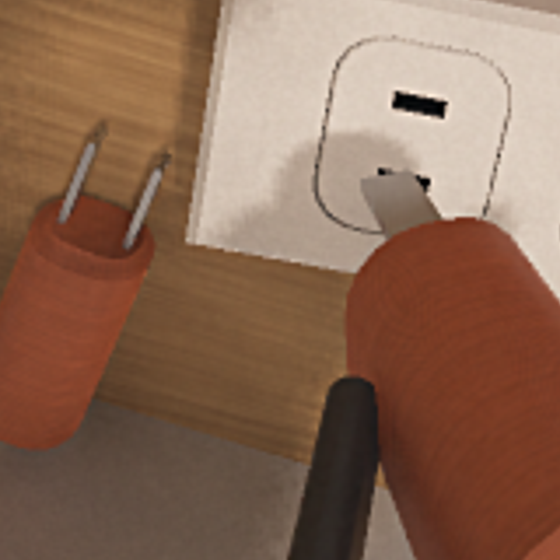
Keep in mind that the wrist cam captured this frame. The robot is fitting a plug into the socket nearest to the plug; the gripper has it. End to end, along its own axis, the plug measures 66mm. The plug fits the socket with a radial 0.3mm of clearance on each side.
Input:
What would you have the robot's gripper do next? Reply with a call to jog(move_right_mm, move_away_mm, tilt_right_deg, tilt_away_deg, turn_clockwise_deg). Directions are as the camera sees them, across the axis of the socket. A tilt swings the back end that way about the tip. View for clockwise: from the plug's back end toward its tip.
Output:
jog(0.9, 3.0, -20, 11, 12)
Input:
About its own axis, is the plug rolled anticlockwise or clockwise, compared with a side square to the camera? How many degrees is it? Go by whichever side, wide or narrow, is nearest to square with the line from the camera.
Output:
23° clockwise
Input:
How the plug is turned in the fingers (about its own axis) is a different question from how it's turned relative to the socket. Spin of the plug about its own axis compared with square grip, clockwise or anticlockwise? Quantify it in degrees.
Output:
1° anticlockwise
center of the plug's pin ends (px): (387, 227)
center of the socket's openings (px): (411, 143)
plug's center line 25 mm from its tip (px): (450, 342)
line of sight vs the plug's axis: 31°
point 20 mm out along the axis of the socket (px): (394, 228)
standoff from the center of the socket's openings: 24 mm
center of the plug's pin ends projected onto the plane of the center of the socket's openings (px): (408, 123)
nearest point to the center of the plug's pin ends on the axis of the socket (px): (390, 249)
